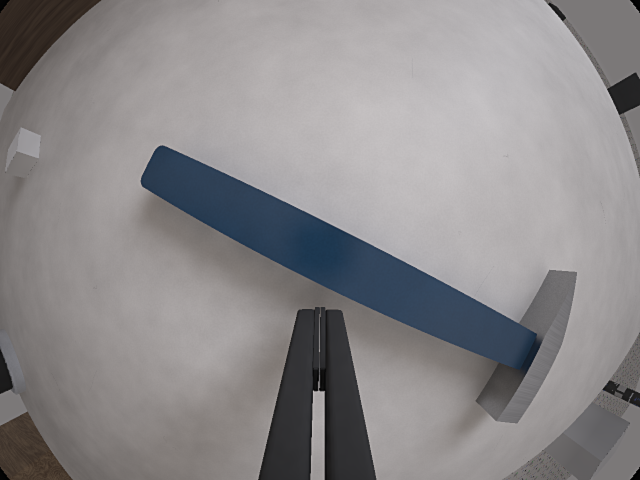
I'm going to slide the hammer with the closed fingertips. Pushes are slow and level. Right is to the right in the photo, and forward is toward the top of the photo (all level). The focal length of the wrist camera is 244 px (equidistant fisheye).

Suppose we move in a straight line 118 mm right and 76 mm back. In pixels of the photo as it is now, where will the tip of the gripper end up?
[514, 414]

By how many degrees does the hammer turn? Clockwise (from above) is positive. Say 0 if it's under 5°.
-38

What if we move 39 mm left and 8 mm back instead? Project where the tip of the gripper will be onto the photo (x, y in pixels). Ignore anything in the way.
[224, 334]
